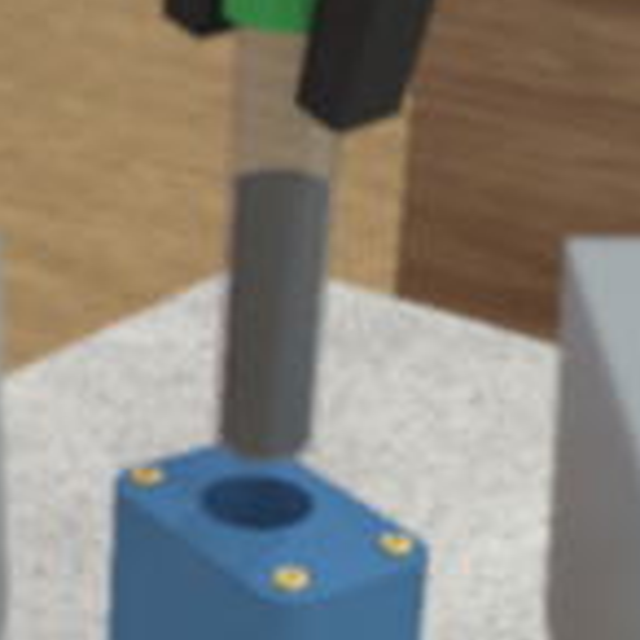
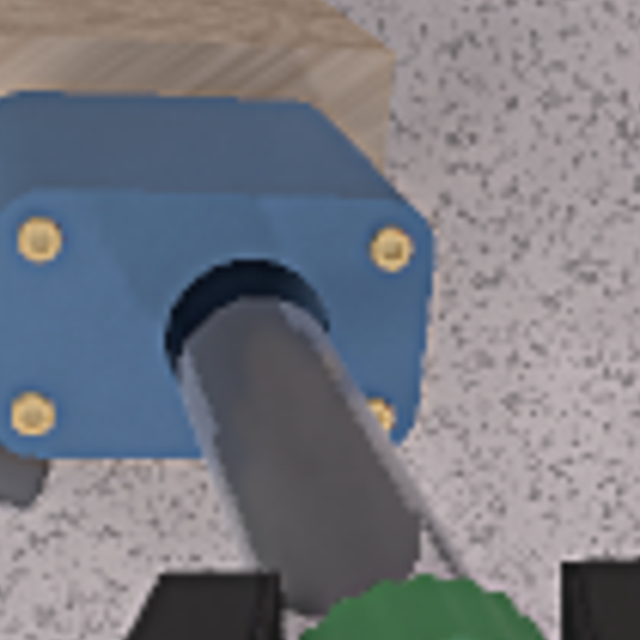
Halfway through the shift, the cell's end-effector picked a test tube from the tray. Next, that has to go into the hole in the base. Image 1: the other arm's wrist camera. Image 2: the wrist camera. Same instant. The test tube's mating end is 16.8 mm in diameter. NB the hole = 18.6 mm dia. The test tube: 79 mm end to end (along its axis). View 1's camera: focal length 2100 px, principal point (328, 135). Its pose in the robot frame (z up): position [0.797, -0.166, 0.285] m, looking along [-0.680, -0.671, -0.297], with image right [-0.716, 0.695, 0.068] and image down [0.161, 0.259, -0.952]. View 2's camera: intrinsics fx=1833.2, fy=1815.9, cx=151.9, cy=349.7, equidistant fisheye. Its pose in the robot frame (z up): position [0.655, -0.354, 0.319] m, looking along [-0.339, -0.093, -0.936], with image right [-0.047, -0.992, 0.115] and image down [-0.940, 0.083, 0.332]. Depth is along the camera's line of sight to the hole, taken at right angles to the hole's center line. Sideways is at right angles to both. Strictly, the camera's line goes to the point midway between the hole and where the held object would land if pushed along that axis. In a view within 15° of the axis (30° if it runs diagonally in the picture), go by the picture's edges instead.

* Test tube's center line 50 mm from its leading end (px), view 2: (355, 579)
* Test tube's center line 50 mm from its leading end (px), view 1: (285, 145)
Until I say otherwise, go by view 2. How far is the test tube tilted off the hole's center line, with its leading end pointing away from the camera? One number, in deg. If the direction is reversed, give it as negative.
0
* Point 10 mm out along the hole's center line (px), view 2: (262, 368)
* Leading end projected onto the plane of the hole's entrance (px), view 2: (240, 338)
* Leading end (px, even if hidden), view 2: (255, 369)
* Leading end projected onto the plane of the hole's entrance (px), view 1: (260, 503)
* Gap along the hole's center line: 10 mm
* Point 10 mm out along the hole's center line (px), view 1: (260, 445)
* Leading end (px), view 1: (264, 446)
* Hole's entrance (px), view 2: (247, 337)
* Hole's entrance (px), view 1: (256, 501)
